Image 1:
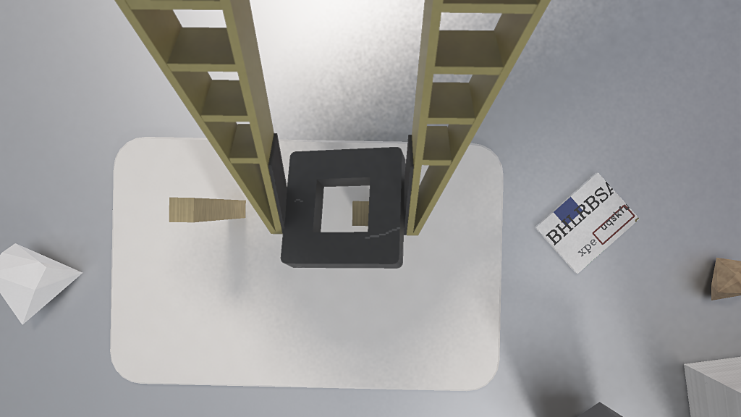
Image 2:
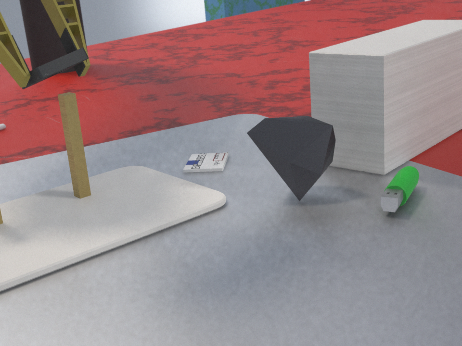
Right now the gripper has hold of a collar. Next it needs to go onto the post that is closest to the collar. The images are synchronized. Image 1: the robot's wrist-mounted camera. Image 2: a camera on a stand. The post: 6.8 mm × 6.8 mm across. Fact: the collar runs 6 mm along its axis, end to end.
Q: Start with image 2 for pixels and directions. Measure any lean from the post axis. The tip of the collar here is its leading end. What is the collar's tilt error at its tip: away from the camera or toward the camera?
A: The tip is off by 10° toward the camera.

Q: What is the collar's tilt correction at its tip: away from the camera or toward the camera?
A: The tip needs 10° away from the camera.

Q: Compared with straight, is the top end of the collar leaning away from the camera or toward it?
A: Away

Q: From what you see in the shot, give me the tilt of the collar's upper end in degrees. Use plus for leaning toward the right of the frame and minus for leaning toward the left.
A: -18°

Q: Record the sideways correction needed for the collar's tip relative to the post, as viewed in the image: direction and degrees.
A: Left, 18°

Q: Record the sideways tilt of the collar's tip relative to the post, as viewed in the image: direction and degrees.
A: Right, 18°

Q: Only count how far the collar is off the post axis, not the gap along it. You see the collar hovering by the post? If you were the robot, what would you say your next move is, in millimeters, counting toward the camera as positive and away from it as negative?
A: -1.2 mm

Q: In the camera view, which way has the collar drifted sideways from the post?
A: To the left
